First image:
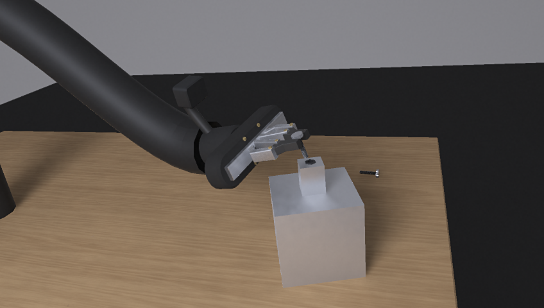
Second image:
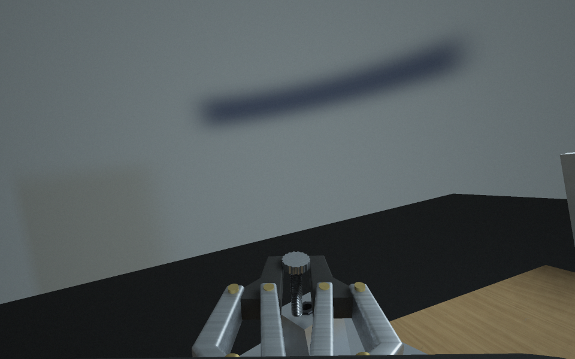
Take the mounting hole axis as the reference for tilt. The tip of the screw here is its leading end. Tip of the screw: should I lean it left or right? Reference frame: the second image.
Right.
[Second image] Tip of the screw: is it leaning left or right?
Left.
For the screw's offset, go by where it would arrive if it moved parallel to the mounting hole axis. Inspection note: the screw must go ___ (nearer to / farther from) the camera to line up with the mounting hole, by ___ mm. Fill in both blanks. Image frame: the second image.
Farther from, 7.7 mm
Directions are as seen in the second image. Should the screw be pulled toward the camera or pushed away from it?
pushed
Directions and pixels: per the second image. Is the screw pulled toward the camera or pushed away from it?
pulled
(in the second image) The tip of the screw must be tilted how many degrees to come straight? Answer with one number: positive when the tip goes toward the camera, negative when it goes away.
+14°
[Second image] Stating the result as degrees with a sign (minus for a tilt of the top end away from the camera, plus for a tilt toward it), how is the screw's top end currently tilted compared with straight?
+14°
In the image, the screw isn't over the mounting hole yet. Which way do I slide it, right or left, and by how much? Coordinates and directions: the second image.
Right, 5.9 mm
